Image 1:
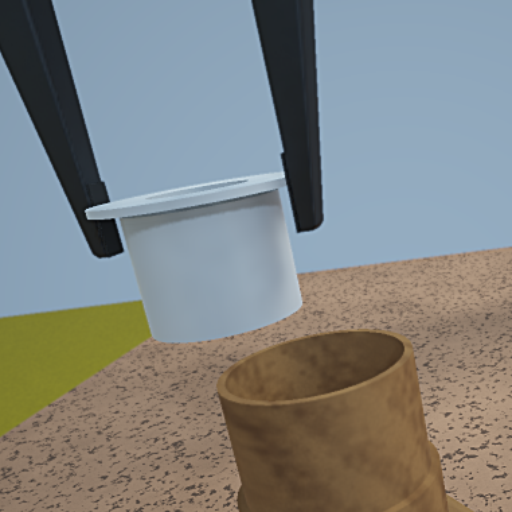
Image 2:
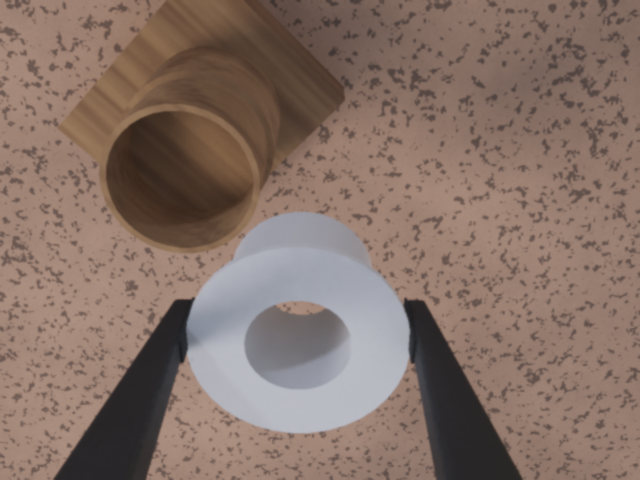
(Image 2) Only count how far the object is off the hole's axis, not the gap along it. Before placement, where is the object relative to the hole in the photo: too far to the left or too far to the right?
It's too far to the right.
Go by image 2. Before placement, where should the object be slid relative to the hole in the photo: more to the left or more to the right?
It should be slid more to the left.
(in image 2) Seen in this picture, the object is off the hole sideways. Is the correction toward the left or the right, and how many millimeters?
Toward the left, 38.5 mm
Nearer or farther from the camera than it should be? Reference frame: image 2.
farther
